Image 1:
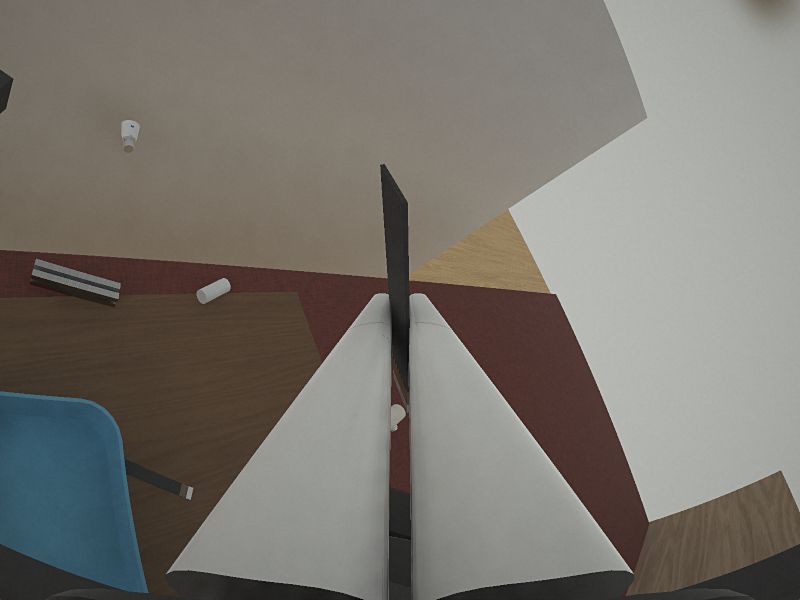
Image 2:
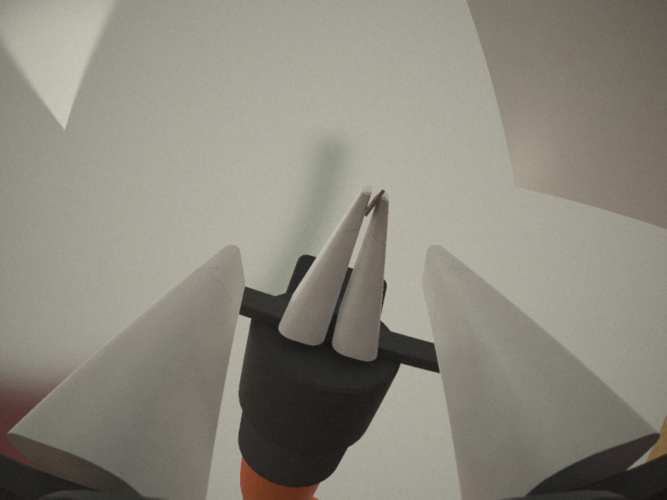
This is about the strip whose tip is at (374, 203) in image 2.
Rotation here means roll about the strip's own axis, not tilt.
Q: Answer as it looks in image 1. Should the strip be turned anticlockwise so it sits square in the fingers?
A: no
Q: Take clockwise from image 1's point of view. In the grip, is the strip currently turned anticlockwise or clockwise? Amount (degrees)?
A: anticlockwise, 18.7 degrees
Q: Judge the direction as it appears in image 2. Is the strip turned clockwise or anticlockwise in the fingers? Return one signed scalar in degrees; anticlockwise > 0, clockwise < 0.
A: -18.7
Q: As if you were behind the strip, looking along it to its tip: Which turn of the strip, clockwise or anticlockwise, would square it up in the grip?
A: clockwise
